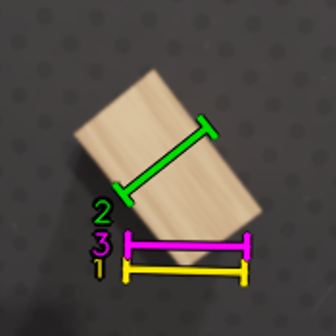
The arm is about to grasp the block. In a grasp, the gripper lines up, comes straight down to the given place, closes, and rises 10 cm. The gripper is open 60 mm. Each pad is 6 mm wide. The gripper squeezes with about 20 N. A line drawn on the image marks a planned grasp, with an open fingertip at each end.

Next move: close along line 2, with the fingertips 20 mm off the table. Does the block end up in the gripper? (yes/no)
yes
